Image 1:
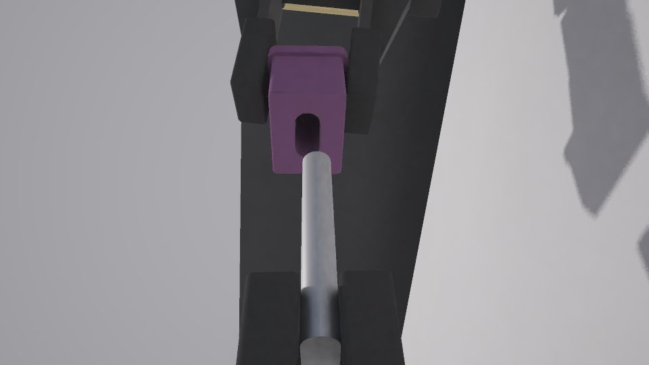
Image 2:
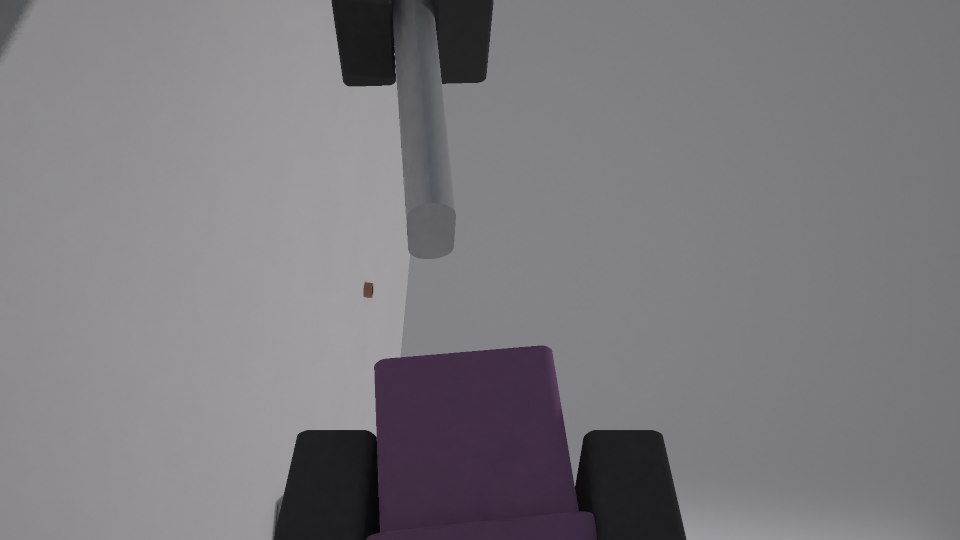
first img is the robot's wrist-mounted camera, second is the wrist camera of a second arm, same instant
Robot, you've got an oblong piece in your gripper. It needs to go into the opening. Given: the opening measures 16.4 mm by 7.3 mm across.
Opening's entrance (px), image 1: [307, 136]
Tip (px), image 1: [316, 176]
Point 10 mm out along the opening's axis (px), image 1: [307, 158]
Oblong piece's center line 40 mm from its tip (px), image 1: [319, 314]
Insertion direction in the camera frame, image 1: [-0.02, -0.69, 0.72]
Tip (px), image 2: [431, 233]
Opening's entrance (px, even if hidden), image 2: [462, 393]
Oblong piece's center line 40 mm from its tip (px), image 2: [414, 35]
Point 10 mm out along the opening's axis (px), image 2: [455, 327]
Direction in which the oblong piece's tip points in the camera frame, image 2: [0.11, 0.88, -0.46]
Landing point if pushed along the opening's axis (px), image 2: [443, 381]
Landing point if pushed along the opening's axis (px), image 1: [316, 121]
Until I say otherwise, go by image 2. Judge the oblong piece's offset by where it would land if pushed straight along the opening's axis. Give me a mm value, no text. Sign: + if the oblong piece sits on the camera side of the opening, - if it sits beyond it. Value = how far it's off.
5.5
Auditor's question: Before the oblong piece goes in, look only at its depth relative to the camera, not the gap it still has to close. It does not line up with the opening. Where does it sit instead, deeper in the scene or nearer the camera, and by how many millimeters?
Nearer the camera, 5.5 mm
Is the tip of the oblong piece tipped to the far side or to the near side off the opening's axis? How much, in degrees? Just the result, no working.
Far side, 1°
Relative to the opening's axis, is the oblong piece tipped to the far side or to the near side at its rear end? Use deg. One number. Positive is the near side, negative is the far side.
1
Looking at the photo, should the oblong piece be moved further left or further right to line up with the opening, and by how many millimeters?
Further right, 2.3 mm
